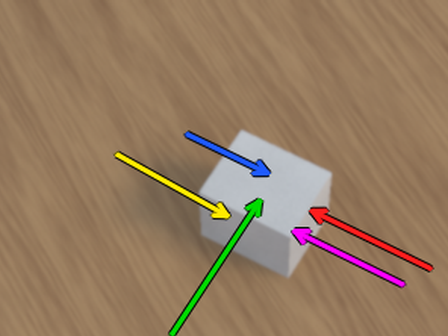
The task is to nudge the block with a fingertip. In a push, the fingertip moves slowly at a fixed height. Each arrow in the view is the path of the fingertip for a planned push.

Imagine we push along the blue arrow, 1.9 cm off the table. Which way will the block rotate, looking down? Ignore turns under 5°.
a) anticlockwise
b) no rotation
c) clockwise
c
